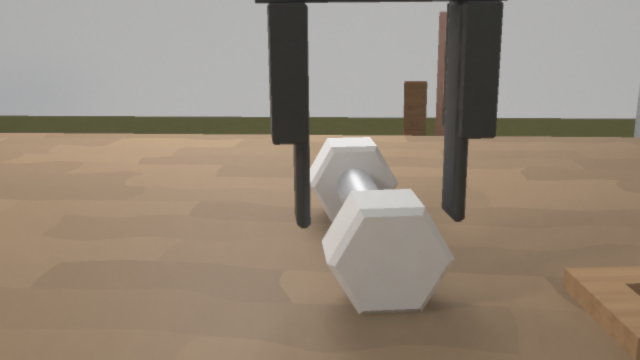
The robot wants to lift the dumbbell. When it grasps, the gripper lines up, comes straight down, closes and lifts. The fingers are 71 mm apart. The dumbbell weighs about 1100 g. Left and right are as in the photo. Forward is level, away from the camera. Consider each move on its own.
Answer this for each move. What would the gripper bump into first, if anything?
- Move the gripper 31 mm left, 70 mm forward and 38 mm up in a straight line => Nothing
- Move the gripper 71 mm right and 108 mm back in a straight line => The dumbbell
